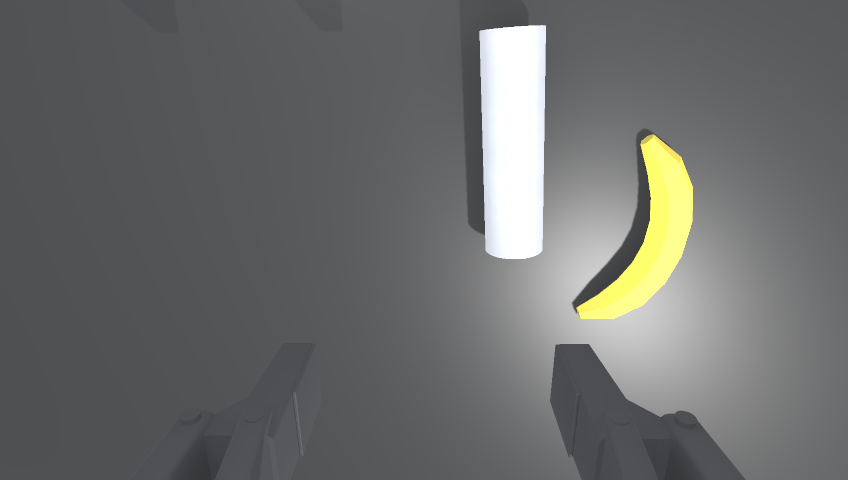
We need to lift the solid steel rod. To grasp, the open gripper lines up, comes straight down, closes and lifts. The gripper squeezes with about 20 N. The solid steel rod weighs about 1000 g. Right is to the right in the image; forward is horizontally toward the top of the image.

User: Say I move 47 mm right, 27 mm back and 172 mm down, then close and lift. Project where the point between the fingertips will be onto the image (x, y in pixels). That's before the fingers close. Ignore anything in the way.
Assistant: (507, 251)

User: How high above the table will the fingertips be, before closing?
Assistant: 14 mm

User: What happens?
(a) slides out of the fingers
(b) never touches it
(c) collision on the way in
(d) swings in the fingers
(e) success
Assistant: d

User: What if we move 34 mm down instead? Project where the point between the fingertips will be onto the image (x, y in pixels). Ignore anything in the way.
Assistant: (435, 318)

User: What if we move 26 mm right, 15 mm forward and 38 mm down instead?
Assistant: (505, 277)

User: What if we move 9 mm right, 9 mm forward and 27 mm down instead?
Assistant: (460, 304)

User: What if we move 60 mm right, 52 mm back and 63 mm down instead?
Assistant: (563, 387)
